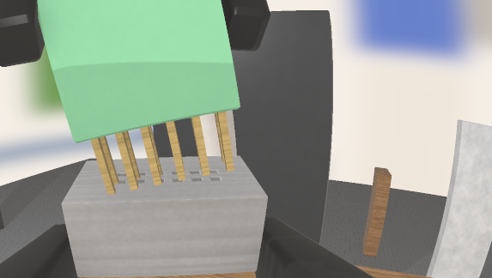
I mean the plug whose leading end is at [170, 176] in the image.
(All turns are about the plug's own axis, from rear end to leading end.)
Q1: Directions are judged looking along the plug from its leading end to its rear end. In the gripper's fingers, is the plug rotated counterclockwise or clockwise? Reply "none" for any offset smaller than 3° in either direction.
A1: Counterclockwise
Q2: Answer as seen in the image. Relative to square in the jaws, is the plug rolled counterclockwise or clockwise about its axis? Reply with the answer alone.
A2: Clockwise
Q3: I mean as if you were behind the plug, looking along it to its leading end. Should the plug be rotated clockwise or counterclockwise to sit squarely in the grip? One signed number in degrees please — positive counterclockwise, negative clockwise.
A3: 13
